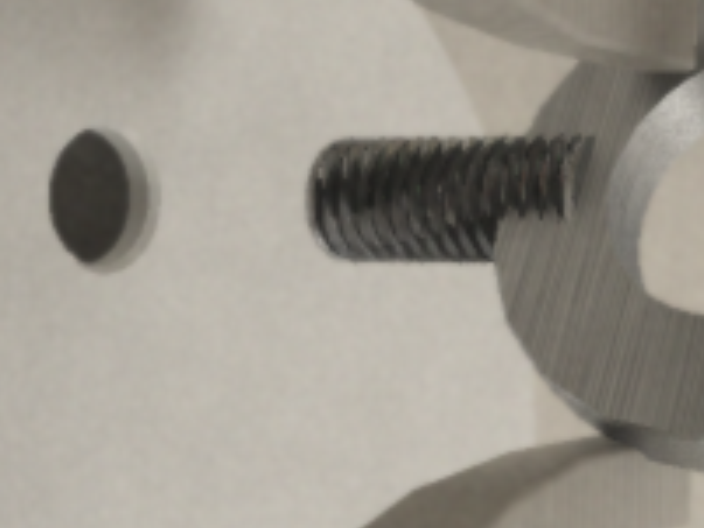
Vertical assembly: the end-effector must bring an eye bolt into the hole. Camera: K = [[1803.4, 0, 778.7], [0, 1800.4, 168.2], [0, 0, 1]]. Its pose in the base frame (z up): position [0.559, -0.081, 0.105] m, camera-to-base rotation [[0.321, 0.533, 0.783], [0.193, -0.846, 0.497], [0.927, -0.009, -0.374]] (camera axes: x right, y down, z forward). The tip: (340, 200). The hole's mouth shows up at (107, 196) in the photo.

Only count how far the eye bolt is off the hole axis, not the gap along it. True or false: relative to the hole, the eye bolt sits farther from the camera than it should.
True
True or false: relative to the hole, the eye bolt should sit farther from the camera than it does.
False
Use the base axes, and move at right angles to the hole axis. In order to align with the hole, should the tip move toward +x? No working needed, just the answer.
No
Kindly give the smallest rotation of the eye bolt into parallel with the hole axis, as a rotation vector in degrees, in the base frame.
[0, 0, 0]
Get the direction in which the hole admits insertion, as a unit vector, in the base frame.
[0.00, 0.00, -1.00]
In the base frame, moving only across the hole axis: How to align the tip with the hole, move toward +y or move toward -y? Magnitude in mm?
-y, 3 mm
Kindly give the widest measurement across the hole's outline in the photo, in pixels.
138 px
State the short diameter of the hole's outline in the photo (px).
99 px
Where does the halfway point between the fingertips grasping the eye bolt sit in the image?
(668, 249)
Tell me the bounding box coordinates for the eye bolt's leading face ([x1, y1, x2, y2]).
[302, 139, 375, 260]
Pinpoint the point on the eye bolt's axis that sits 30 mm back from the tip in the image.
(686, 199)
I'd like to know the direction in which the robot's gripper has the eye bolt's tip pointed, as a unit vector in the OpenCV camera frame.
[-0.93, 0.01, 0.37]
